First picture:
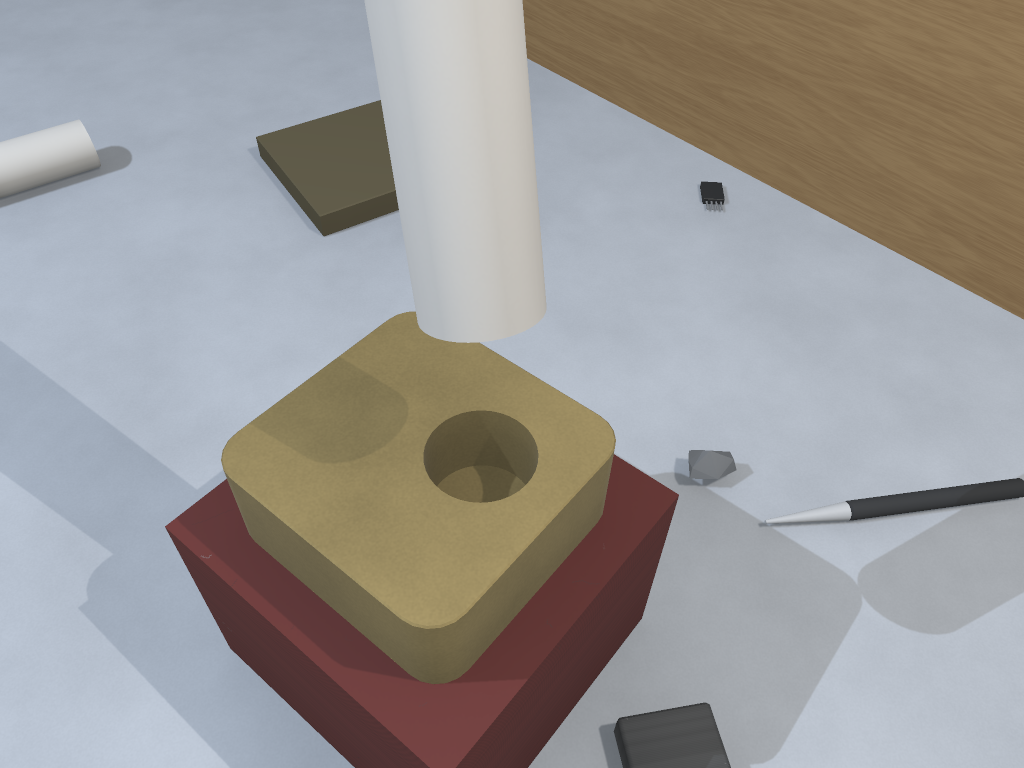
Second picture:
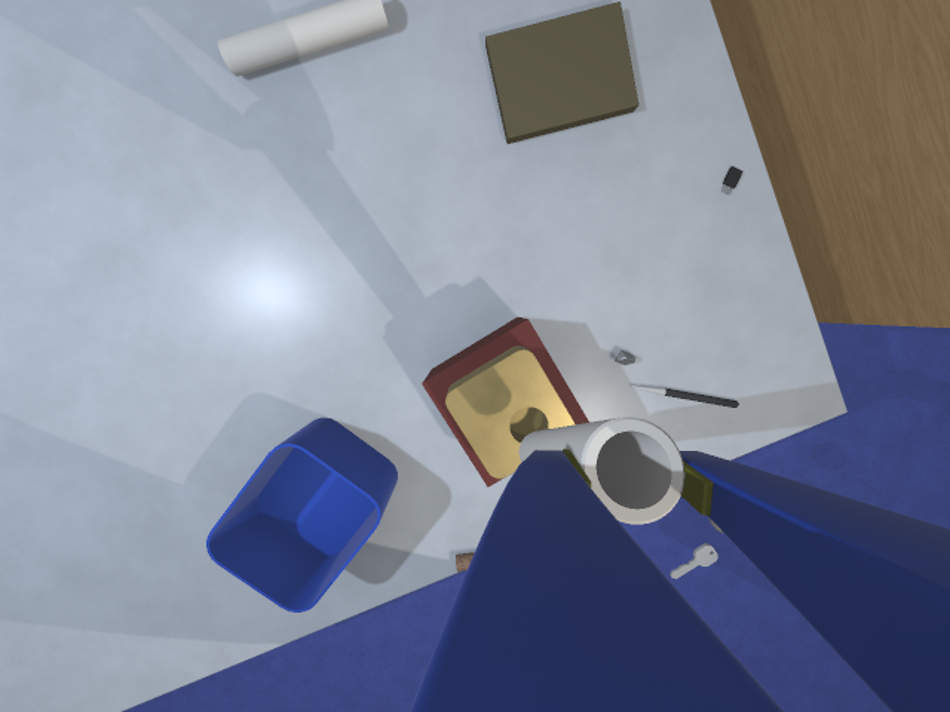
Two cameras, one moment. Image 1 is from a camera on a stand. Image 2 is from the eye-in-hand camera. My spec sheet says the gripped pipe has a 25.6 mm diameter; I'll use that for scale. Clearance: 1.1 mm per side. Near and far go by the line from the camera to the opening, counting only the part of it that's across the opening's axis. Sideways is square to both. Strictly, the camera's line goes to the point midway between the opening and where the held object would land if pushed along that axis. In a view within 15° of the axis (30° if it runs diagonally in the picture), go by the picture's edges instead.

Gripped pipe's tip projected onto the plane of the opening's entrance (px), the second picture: [529, 428]
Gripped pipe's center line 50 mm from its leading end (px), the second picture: [558, 455]
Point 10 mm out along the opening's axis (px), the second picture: [531, 430]
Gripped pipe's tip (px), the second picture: [540, 452]
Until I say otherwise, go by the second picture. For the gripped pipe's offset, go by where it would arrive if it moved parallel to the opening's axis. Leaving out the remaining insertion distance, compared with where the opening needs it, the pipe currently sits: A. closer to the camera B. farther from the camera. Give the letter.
B
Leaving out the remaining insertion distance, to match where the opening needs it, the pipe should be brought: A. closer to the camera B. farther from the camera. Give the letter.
A
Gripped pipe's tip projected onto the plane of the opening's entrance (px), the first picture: [483, 458]
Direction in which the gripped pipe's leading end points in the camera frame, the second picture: [0.00, 0.21, 0.98]
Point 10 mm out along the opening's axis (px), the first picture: [480, 428]
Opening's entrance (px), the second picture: [529, 426]
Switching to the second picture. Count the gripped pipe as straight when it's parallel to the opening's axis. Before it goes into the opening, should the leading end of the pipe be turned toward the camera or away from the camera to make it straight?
toward
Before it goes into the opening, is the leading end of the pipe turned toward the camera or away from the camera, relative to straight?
away
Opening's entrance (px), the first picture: [481, 454]
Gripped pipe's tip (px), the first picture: [481, 312]
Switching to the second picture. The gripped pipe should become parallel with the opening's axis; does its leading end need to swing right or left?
Right
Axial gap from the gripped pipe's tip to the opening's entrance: 48.2 mm
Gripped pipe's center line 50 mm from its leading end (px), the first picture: [449, 42]
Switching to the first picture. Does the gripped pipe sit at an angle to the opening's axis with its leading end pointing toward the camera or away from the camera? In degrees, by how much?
Toward, 18°
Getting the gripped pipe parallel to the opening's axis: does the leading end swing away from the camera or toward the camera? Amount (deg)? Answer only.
Away, 18°
